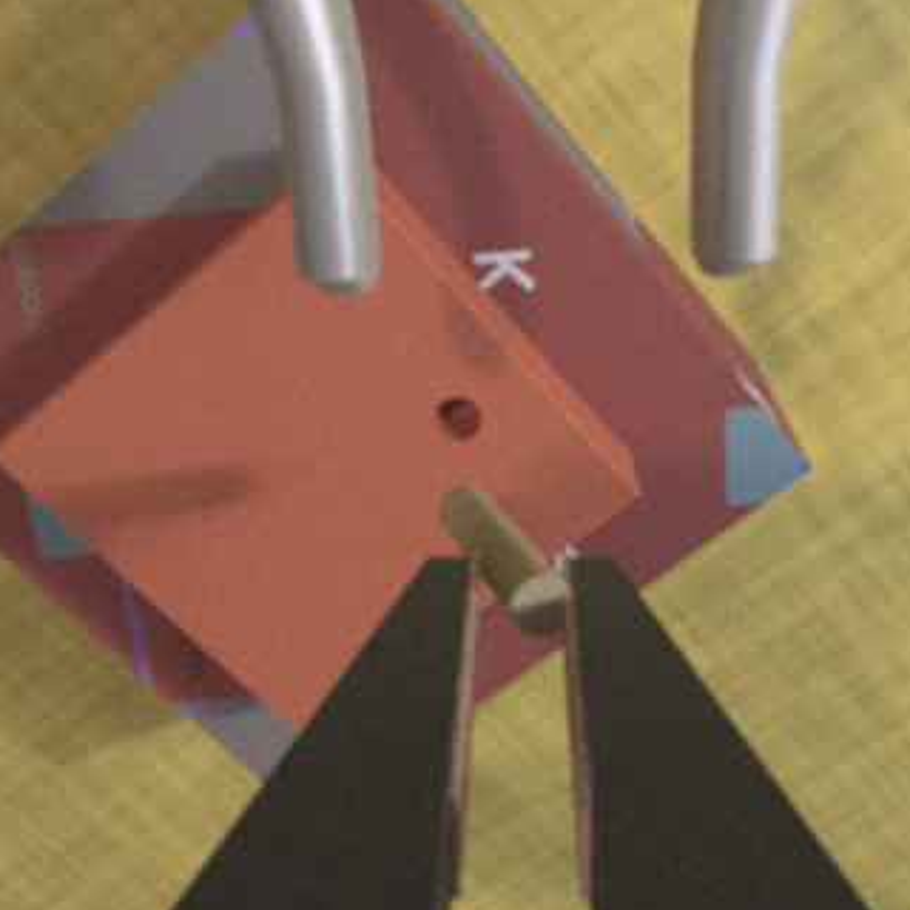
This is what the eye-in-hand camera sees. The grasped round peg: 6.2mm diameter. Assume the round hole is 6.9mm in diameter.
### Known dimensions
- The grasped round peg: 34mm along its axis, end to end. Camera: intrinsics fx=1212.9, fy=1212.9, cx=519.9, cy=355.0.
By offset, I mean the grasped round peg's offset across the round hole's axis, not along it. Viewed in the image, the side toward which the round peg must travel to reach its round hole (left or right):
Left
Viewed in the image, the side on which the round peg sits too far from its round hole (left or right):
Right
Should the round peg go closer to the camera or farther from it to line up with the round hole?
Closer
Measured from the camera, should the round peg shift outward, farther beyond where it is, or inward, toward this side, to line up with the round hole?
Inward
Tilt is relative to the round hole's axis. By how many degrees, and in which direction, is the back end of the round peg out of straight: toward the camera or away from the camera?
13°, toward the camera
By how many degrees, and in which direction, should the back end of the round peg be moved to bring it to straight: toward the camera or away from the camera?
13°, away from the camera
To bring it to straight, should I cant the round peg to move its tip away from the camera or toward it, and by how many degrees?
Tip toward the camera, 13°
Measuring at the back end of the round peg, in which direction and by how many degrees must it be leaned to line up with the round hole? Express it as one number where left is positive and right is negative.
+13°
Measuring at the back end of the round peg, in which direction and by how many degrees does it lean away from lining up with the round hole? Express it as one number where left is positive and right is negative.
-13°
